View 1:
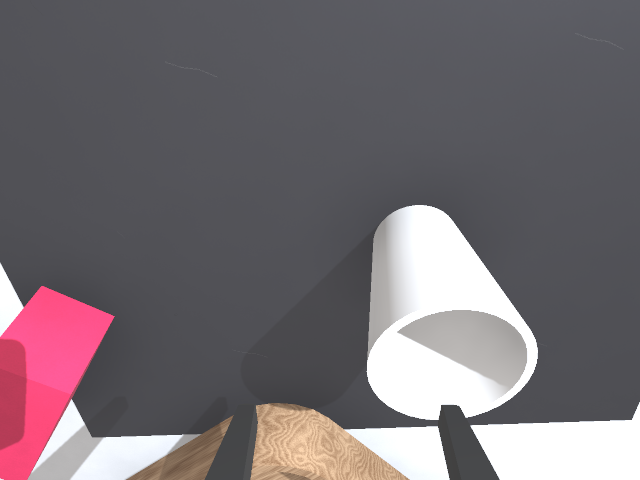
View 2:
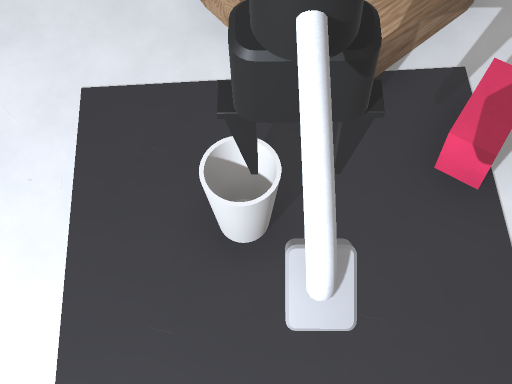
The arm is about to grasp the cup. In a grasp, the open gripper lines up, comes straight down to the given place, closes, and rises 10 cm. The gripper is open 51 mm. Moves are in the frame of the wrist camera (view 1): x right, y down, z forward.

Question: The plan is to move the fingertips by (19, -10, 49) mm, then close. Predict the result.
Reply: It's held firmly, and lifts cleanly.

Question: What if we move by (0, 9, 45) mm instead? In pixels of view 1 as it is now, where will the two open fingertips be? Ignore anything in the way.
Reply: (272, 393) and (409, 394)

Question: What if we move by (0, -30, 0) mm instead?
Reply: (256, 307) and (439, 307)

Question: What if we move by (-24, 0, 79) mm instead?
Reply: (226, 348) and (340, 348)
